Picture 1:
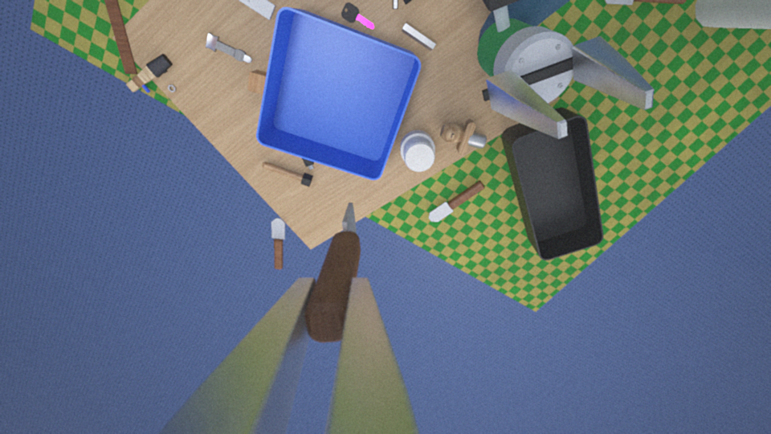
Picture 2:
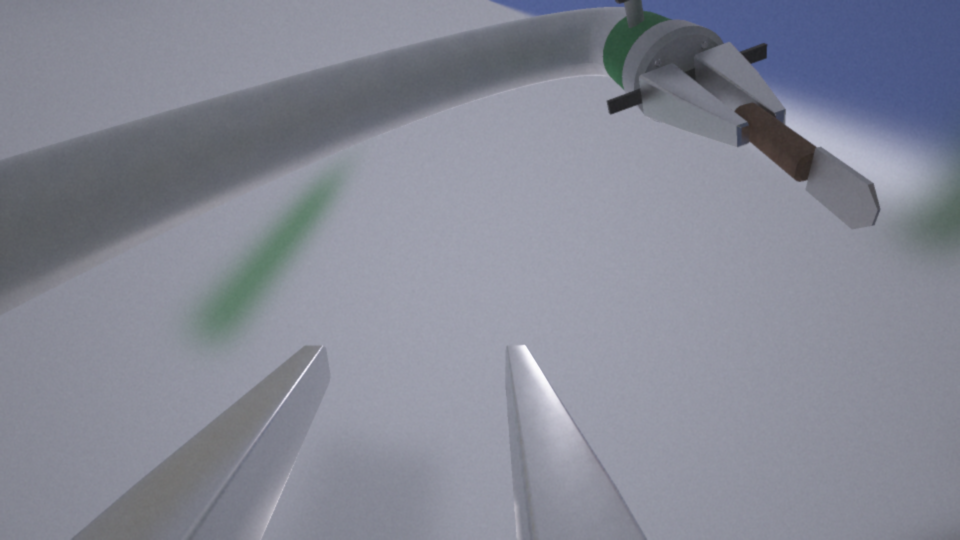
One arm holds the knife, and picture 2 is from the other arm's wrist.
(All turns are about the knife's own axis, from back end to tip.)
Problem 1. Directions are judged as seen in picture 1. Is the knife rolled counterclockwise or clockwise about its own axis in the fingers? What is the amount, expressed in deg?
counterclockwise, 4.6°
